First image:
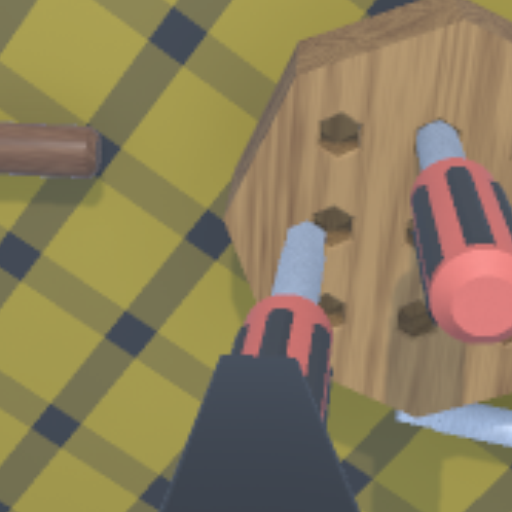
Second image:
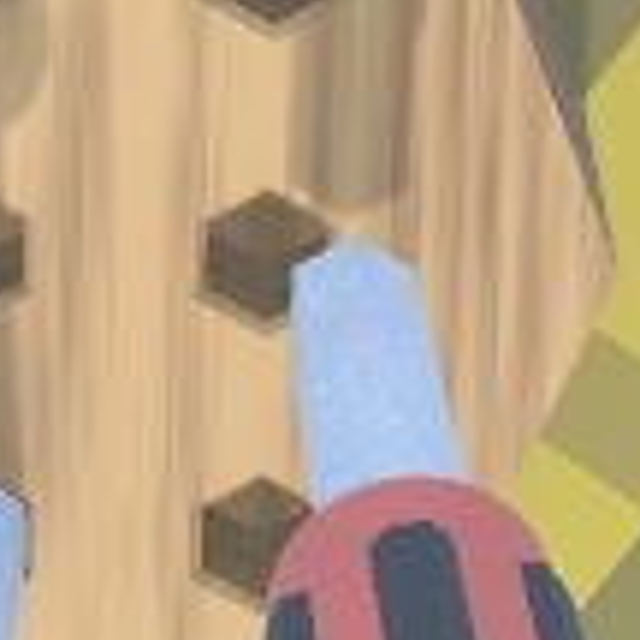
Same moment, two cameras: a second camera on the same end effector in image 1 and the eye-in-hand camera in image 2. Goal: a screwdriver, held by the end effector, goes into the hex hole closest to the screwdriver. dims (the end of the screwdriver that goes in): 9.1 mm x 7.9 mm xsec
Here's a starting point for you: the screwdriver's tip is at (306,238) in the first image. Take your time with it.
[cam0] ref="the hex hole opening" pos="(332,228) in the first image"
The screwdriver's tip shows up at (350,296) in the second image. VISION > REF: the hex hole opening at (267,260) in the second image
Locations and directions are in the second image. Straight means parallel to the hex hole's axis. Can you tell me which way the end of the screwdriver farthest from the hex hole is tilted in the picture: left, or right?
Right
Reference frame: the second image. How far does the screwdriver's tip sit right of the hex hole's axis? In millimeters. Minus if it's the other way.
+6
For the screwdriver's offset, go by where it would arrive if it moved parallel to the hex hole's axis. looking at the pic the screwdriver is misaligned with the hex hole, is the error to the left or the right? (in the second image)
to the right
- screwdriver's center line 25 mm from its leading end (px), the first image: (296,290)
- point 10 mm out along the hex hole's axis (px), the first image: (332,247)
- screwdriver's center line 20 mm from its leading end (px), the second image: (376,427)
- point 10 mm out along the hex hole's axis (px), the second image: (266,321)
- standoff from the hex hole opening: 6 mm
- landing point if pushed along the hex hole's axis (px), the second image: (349,260)
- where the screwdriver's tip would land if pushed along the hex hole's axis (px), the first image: (307,227)
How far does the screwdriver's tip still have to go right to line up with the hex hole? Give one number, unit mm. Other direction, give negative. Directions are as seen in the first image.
+6
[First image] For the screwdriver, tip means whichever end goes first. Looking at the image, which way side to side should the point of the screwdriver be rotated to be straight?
Left
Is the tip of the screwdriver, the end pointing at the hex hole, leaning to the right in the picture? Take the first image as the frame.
Yes
